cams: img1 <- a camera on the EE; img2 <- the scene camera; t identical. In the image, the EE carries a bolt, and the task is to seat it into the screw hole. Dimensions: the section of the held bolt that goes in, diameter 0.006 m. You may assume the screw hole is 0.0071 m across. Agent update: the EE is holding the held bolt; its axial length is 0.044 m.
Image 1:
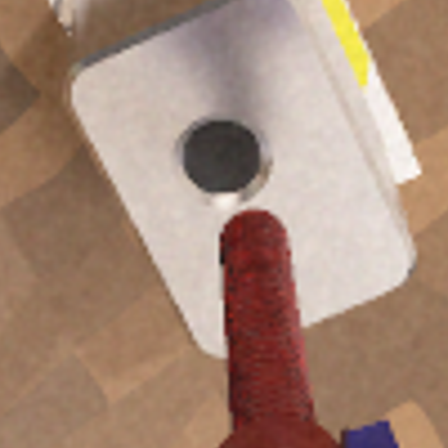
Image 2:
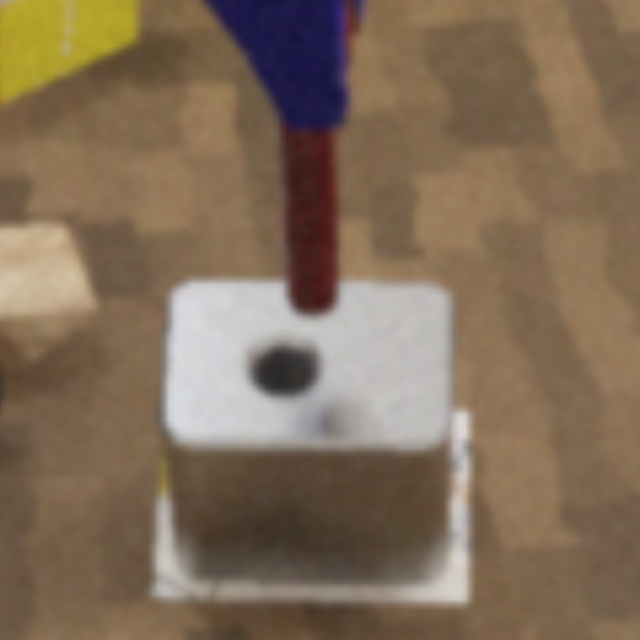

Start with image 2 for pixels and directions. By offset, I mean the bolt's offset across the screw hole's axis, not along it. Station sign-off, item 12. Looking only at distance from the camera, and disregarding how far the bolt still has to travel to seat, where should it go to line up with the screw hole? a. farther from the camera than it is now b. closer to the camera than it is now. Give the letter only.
b

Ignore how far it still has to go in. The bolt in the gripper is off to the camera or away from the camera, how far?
Away from the camera, 0.8 mm.

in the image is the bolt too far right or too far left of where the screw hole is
too far right
